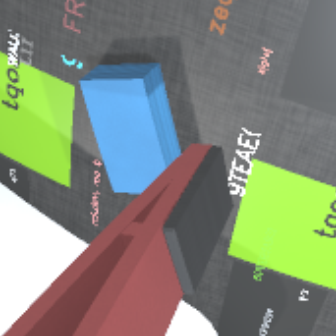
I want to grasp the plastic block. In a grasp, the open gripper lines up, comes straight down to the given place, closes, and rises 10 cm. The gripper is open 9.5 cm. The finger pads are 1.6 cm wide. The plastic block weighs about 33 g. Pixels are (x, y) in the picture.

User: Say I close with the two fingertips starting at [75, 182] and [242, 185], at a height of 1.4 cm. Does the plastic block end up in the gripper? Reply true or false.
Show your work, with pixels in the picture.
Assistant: Way in: clear.
The fingers overlap it by 0.4 cm from their tips.
Width at the pads: 3.4 cm
Once gripped, the pads press on it head-on.
Weight: about 33 g
Center of mass: [134, 130], 2.6 cm horizontally from the middle of where it's gripped
The pads can hold that.
Answer: true
